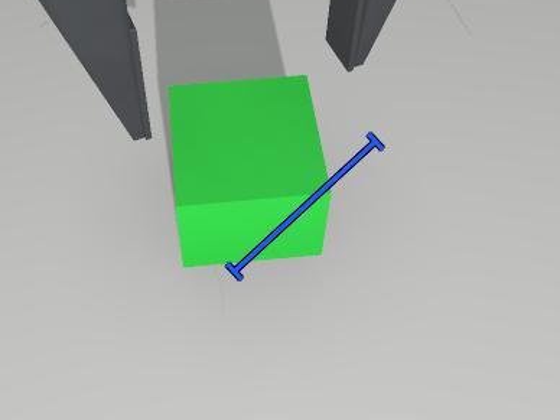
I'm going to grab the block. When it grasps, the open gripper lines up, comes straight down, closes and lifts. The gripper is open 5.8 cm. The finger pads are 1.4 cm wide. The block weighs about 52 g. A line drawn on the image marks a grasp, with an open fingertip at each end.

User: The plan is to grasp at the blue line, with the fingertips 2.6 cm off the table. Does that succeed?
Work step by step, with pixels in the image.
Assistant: Open fingertips: (234, 271) and (375, 141)
Way in: clear.
The fingers overlap it by 0.8 cm from their tips.
They meet a corner or a slope.
That's too steep for friction to hold.
Answer: No.
